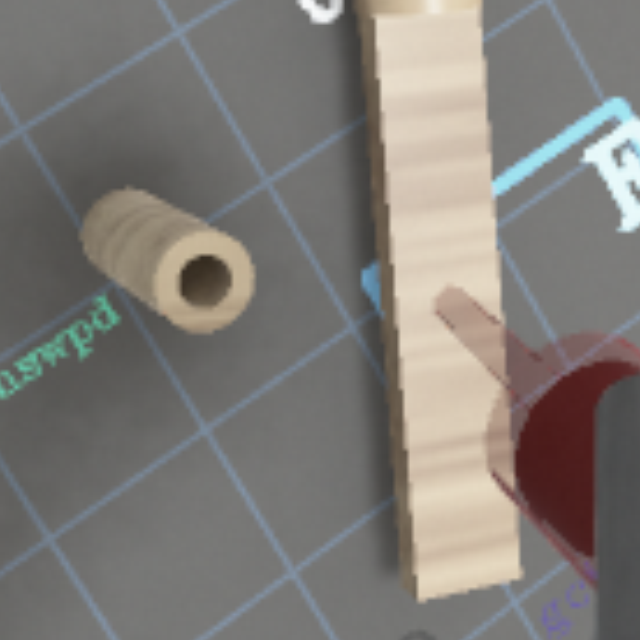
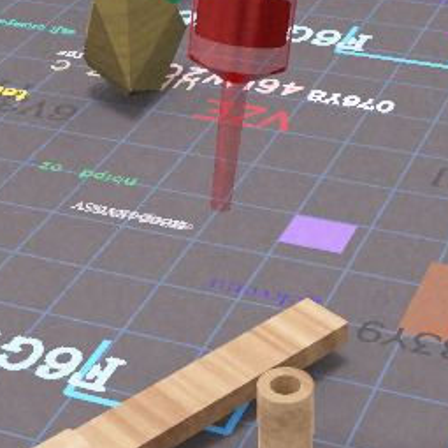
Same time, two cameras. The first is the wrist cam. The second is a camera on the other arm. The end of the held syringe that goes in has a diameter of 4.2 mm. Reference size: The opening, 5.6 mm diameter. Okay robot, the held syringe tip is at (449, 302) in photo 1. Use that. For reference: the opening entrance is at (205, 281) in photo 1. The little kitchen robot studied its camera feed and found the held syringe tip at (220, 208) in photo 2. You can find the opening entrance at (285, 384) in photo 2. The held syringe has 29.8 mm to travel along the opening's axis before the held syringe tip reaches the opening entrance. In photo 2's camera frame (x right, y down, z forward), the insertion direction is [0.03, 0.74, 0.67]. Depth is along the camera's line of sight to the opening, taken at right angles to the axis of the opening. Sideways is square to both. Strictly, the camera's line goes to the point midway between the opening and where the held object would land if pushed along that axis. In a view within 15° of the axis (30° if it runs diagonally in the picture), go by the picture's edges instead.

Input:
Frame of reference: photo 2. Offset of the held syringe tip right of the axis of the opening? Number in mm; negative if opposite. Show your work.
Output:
Tip at (220, 208), opening at (285, 384)
Gap along the axis ≈ 29.8 mm
Pushed straight in, it lands at (226, 349)
Its miss has a component of 57.5 px left
Scale that way ≈ 5.48 px/mm
Offset = 57.5 / 5.48 = 10.5 mm
Answer: -10.5

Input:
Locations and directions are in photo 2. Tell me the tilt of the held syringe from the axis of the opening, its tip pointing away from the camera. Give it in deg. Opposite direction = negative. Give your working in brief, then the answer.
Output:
If it were straight, the held syringe would be seen about 59° from end-on
It's seen about 72° from end-on
Its rear end leans 72 - 59 = 13° away from the camera, so its tip points toward the camera
Answer: -13

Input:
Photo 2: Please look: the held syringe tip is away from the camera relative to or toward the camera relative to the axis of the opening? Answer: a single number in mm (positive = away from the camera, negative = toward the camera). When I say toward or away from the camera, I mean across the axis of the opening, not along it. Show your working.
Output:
Photo 2: tip at (220, 208), opening at (285, 384)
Photo 1: tip at (449, 302), opening at (205, 281)
Let g be the gap along the axis, d the offset away from photo 2's camera, and s the offset to the right in photo 2
s ≈ -10.5 mm
In photo 2 it looks 29.8 mm out along the axis: 0.78 g + 0.63 d + 0.02 s = 29.8
In photo 1 it looks 20.0 mm out along the axis: 0.3 g + 0.95 d - 0.04 s = 20.0
Solving: g = 29.3 mm, d = 11.4 mm
Answer: 11.4

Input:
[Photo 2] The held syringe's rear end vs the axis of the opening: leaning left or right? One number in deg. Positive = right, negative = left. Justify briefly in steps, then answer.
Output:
Tip at (220, 208)
30 mm back along its center line: (242, 24)
If it were straight, that would be at (212, 36)
The difference has a component of 29.3 px right
At about 6.45 px/mm, that's 29.3 / 6.45 = 4.5 mm
Its rear end leans asin(4.5 / 30) = 9° that way, so its tip points left
Answer: 9
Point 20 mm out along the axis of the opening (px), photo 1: (260, 316)
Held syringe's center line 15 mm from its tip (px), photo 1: (522, 372)
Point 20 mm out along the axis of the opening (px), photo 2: (284, 292)
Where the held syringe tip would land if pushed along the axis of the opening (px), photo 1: (346, 254)

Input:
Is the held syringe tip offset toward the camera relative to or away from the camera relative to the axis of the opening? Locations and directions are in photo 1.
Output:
Away

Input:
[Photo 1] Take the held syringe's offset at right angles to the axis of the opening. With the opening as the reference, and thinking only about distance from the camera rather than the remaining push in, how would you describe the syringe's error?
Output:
Further from the camera than the target
